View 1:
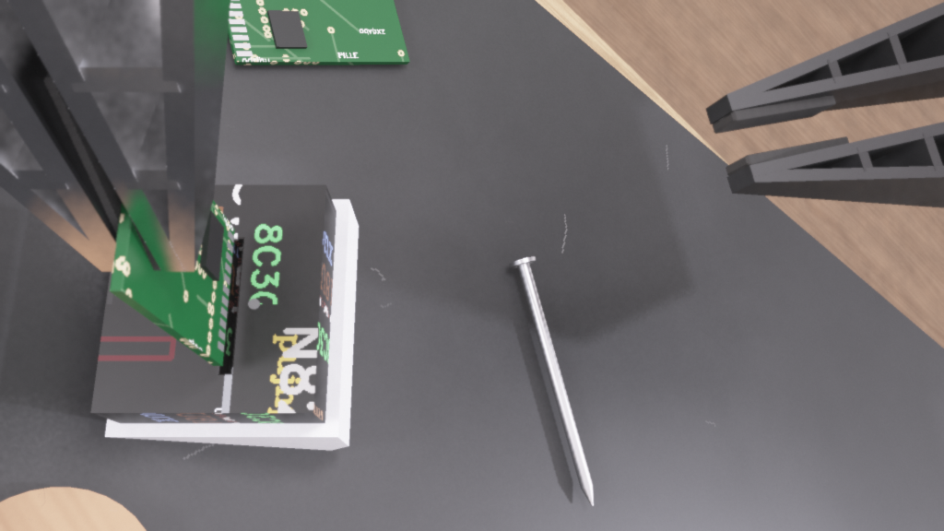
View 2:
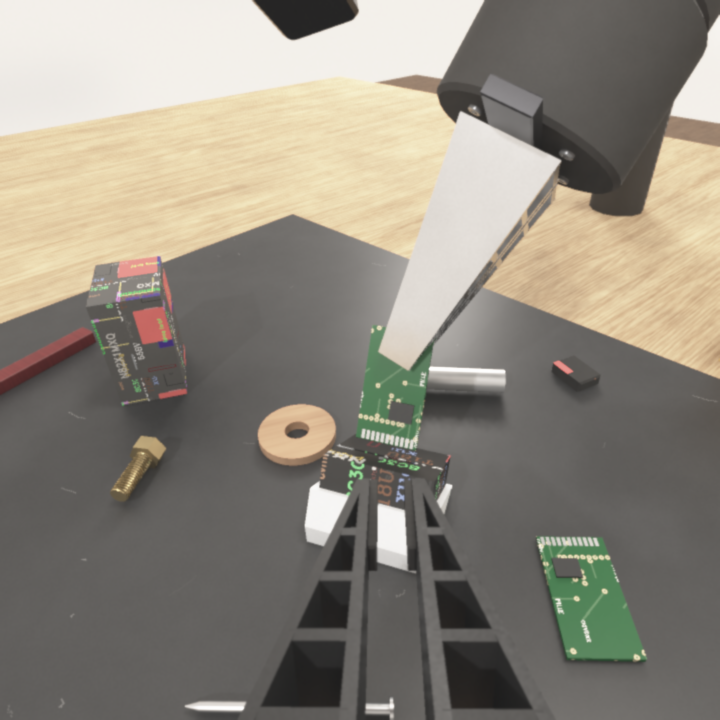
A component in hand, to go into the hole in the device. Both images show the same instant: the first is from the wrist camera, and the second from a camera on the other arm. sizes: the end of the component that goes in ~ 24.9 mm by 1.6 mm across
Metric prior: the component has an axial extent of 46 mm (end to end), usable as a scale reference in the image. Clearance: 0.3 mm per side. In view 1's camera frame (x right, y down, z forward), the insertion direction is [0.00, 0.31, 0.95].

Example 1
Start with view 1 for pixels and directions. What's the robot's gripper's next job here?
It's lined up and straight, so guide it straight in.
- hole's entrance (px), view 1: [231, 304]
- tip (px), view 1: [224, 296]
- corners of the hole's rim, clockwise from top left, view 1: [231, 238], [243, 238], [231, 373], [218, 373]
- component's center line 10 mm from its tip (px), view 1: [208, 279]
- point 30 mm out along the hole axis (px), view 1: [178, 250]
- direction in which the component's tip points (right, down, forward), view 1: [-0.01, 0.31, 0.95]
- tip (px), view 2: [385, 443]
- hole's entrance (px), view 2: [383, 456]
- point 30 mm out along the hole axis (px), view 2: [395, 382]
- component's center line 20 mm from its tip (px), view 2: [393, 394]
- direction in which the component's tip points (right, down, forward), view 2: [-0.14, 0.98, 0.11]
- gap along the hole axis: 5 mm
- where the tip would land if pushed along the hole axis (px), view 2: [383, 456]
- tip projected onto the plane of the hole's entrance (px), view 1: [232, 304]
